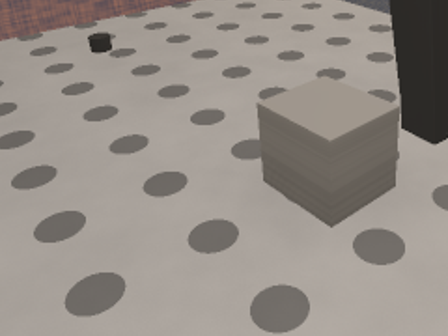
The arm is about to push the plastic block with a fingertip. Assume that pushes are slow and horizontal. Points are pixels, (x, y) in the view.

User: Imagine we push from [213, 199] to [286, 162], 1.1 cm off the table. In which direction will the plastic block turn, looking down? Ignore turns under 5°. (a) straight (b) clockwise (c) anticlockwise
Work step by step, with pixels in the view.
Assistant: In the view, it goes mostly right.
The center of mass is at [327, 145]. Projected to the push's height, it's at [328, 167].
The push's line passes above the center of mass.
Pushing right, above the center of mass, turns it clockwise.
Answer: b
